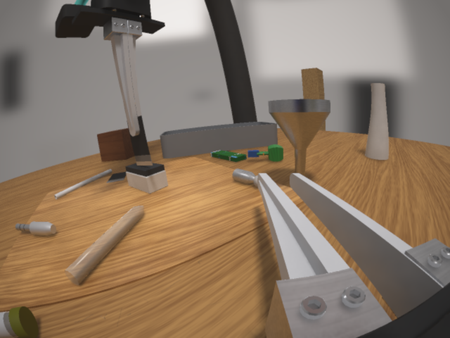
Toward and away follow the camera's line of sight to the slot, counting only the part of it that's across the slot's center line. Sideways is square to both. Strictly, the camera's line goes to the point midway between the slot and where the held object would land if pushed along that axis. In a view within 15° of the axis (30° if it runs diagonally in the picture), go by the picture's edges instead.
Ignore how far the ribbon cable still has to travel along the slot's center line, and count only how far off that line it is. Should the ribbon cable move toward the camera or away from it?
away
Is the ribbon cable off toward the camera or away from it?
toward
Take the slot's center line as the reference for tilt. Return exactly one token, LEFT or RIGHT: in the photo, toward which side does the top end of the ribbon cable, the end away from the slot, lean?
LEFT
